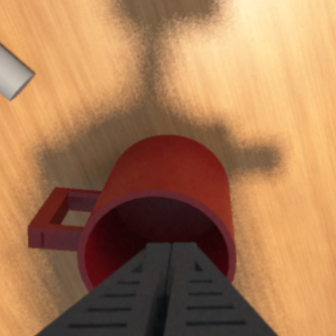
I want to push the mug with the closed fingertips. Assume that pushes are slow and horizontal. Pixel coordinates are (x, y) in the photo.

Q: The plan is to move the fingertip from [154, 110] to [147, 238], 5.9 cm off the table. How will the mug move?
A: It slides along with almost no turn.
